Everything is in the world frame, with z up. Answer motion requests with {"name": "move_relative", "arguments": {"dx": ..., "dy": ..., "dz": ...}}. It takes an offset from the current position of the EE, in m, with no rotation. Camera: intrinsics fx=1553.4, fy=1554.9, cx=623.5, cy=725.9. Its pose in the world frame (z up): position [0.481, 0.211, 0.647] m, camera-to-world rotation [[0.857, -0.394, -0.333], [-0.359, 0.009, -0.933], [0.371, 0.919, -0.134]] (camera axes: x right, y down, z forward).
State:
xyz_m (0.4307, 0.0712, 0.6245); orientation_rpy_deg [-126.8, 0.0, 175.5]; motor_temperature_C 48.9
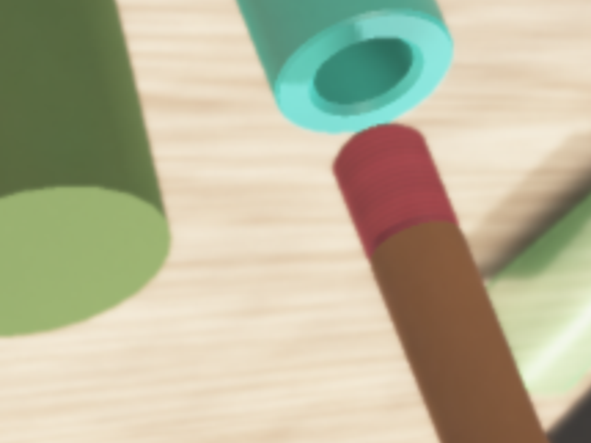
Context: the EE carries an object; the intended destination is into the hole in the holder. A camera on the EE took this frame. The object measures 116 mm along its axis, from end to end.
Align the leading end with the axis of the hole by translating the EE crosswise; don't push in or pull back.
{"name": "move_relative", "arguments": {"dx": 0.0016, "dy": -0.0007, "dz": 0.0000}}
